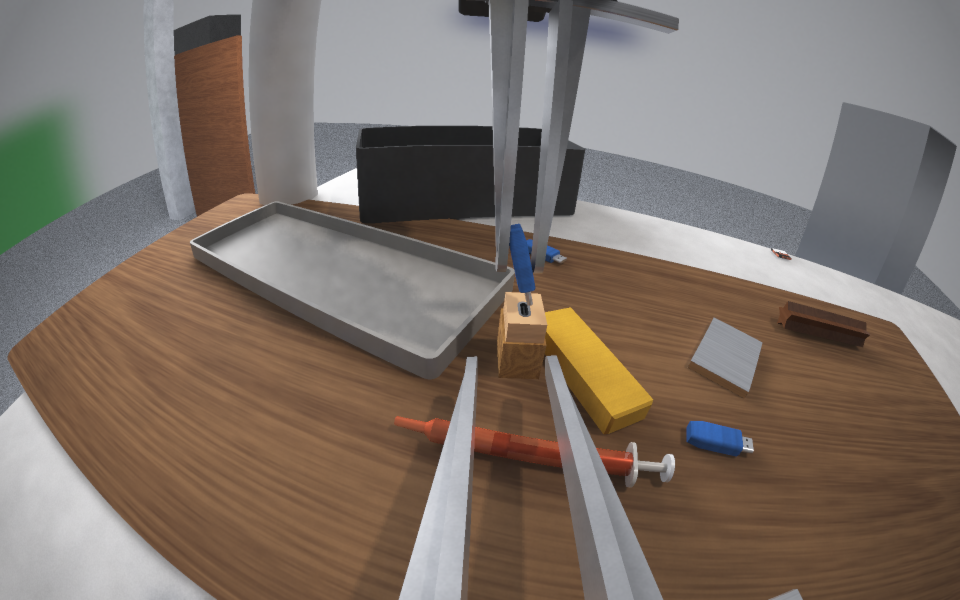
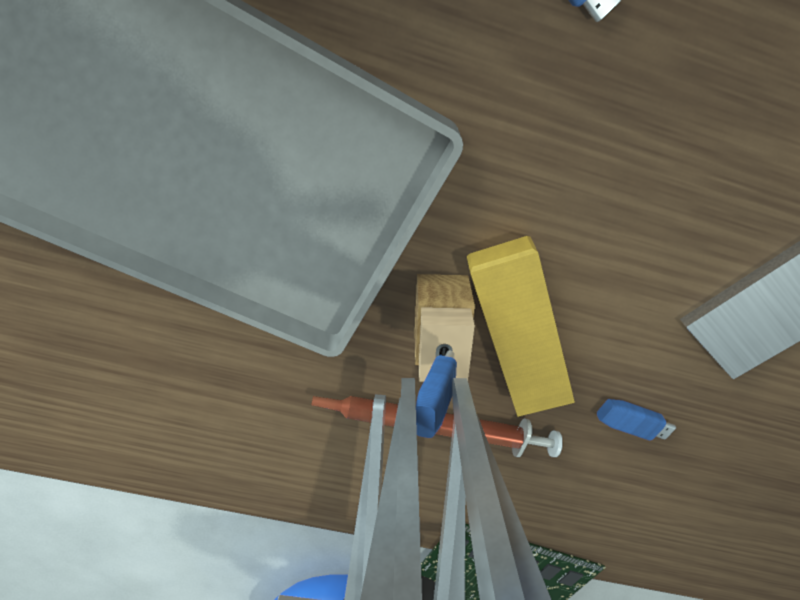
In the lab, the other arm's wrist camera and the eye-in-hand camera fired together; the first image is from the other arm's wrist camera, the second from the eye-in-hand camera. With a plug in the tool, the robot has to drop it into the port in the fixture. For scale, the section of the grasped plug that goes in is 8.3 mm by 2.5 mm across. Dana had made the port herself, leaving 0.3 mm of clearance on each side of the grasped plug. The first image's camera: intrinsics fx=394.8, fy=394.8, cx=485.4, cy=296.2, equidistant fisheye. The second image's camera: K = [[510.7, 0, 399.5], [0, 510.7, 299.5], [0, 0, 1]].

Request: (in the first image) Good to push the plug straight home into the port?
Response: No. Tilt the plug's rear end 18° to the right and 6° nearer to the camera, pivoting on its leading end. Twist it 2° clockwise, as seen from its rear end. Shift the plug 2 mm to the left and 1 mm nearer to the camera. Then slide it straight in.
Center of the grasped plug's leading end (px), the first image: [529, 301]
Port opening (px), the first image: [524, 309]
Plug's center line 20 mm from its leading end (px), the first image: [520, 257]
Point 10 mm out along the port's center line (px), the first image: [527, 289]
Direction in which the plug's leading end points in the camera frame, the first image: [0.22, 0.88, 0.41]
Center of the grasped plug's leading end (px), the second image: [450, 361]
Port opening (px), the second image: [443, 357]
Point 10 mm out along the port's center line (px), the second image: [445, 378]
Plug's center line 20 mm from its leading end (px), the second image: [435, 395]
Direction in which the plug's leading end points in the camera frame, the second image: [0.29, -0.37, 0.88]
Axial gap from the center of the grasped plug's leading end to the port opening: 3 mm
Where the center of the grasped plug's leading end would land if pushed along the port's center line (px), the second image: [449, 355]
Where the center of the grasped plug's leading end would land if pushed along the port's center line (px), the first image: [528, 308]
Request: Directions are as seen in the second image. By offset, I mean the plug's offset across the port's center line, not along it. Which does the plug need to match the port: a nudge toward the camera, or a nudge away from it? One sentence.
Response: It needs a nudge away from the camera.
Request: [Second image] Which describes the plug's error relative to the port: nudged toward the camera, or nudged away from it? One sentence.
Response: It's nudged toward the camera.
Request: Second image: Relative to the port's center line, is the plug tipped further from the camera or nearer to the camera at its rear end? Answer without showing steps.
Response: Nearer
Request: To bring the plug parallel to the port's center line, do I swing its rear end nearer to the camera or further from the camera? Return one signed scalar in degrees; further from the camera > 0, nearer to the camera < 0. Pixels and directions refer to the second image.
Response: 11
